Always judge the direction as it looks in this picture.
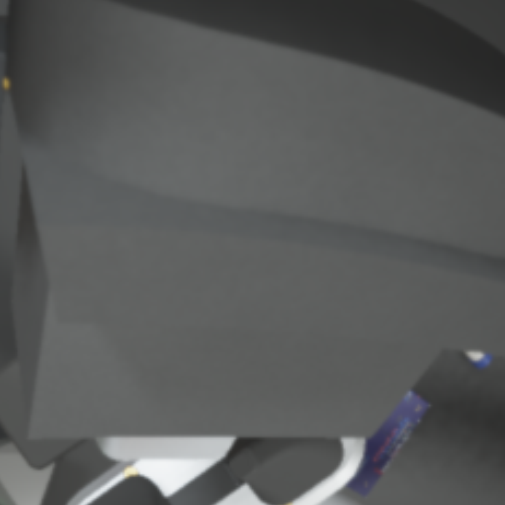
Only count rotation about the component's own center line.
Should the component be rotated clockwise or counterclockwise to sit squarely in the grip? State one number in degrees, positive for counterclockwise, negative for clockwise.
-5
